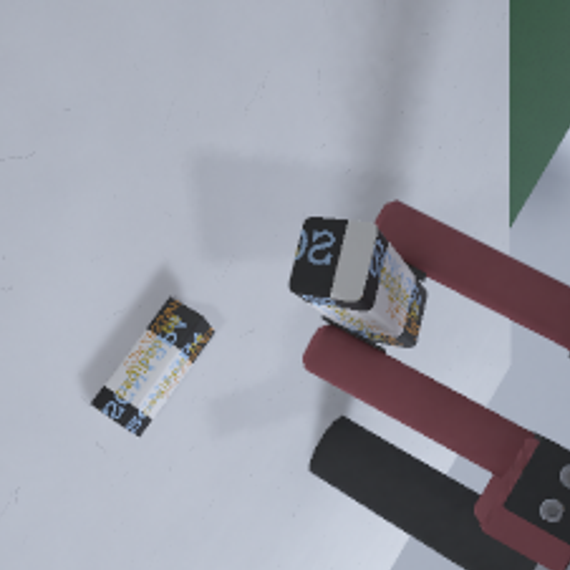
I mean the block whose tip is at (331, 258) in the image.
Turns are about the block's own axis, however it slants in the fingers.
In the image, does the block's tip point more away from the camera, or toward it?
toward
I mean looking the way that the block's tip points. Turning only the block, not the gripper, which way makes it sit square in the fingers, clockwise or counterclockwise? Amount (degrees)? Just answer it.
counterclockwise, 17°
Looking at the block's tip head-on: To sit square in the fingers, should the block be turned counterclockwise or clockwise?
clockwise
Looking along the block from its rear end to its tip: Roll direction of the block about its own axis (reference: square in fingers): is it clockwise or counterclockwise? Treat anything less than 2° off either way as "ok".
clockwise
